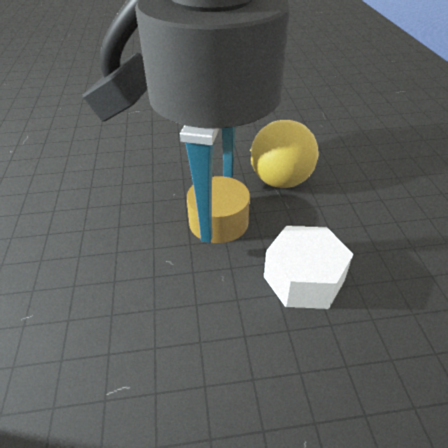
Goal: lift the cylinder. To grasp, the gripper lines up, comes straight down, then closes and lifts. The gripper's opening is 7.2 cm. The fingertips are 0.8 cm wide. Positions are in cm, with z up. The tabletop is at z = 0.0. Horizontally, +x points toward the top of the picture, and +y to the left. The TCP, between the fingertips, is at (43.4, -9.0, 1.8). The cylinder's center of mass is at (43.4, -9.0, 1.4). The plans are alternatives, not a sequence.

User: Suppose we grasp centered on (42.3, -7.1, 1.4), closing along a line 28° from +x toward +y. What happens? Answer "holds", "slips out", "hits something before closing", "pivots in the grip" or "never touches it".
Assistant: slips out

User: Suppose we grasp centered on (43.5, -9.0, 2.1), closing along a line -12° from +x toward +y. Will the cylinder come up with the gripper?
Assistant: Yes.

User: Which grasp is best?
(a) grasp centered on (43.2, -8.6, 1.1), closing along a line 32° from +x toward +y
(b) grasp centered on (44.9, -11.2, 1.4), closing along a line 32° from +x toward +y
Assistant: (a)

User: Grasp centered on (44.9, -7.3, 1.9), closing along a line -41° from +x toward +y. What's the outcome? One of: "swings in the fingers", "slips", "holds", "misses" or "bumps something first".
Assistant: slips

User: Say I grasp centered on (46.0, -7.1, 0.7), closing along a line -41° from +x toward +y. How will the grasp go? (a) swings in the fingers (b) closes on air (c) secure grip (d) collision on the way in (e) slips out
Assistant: b

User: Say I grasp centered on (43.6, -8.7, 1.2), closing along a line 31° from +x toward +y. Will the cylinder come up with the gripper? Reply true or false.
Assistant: true
